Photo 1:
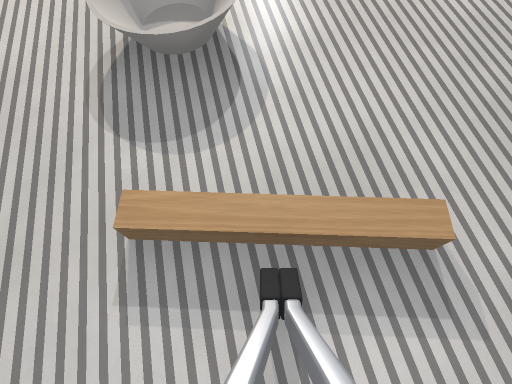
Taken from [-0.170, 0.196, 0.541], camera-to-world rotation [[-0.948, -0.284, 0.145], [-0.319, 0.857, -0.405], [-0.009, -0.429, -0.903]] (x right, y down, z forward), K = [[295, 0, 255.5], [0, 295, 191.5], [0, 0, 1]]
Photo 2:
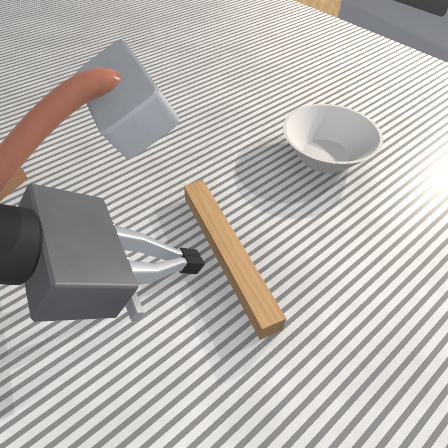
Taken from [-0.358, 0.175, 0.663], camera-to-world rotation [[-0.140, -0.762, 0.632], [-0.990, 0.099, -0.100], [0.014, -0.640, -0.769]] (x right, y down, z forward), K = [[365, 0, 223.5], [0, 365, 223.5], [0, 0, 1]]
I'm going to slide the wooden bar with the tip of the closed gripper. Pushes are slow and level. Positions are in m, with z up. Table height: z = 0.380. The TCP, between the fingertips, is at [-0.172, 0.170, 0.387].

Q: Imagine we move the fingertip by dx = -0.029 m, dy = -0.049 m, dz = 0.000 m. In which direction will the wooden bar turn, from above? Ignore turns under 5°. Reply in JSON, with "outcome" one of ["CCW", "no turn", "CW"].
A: {"outcome": "CCW"}
